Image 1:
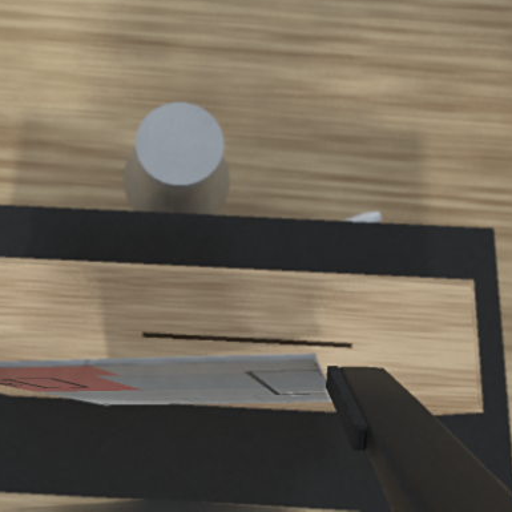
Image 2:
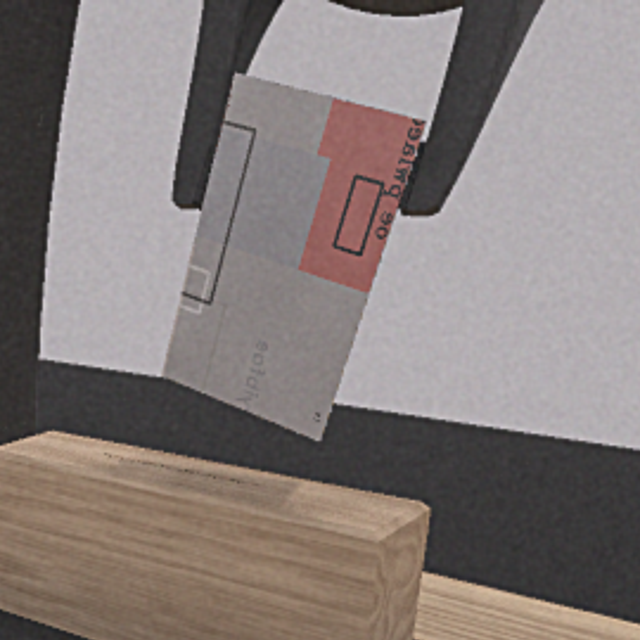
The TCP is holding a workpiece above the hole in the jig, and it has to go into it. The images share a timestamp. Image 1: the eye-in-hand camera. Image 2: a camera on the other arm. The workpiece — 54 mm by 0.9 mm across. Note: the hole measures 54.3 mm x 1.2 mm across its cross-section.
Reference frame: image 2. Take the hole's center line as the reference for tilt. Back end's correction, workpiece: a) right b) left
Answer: b
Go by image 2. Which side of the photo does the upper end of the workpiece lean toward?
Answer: The right.
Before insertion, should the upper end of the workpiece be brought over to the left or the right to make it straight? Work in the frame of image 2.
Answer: left
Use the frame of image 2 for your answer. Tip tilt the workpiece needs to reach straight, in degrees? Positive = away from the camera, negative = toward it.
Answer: -8°
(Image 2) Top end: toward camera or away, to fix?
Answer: away
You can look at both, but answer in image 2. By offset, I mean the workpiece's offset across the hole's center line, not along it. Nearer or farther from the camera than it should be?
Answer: farther
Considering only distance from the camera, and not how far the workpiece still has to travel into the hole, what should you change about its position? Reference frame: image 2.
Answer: Move it closer to the camera
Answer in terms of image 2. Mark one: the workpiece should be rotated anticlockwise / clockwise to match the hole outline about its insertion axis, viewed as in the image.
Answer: clockwise
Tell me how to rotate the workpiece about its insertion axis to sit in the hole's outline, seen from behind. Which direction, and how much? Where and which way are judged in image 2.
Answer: Clockwise, 3 degrees
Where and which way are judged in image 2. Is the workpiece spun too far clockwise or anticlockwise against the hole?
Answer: anticlockwise
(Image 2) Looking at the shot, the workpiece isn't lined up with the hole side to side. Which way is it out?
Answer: Right
